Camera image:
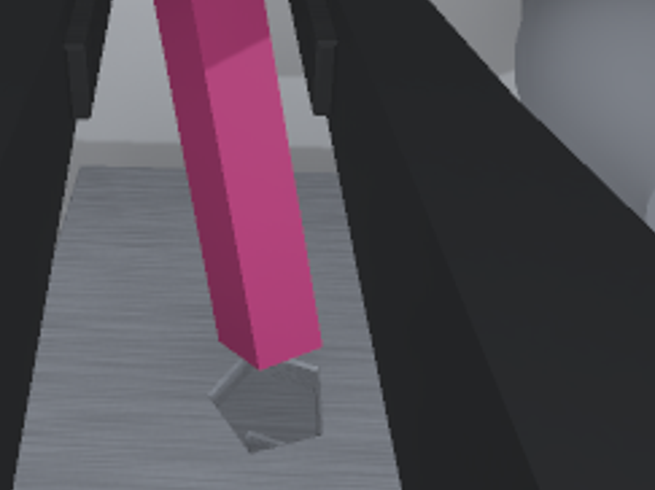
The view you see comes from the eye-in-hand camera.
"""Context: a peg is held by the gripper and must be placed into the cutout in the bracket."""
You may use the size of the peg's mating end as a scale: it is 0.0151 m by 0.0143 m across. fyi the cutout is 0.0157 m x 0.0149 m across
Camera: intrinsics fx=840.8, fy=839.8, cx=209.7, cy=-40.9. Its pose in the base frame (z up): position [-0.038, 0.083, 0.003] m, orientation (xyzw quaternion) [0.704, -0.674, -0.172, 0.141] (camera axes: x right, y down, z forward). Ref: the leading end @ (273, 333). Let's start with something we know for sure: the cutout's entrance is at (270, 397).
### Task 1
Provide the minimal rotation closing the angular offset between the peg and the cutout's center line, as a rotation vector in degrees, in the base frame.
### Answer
[1, -15, -10]

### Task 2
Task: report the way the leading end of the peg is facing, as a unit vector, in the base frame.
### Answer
[-0.94, -0.21, 0.25]

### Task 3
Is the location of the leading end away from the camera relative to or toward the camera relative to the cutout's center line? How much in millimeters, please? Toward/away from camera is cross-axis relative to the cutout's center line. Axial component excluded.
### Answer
5.2 mm away

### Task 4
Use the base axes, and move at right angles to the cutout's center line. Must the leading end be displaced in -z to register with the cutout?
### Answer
no

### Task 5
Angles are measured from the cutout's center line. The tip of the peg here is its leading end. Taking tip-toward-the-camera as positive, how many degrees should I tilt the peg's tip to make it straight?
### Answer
-14 degrees

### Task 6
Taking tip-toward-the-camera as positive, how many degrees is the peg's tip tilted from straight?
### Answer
14 degrees

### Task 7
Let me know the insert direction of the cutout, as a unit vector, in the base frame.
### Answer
[-1.00, -0.04, 0.00]

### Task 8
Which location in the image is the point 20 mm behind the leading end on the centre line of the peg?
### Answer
(250, 203)

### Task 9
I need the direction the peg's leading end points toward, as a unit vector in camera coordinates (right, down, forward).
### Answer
[0.17, 0.97, 0.18]

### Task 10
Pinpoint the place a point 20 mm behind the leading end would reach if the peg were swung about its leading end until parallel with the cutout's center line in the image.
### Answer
(277, 225)
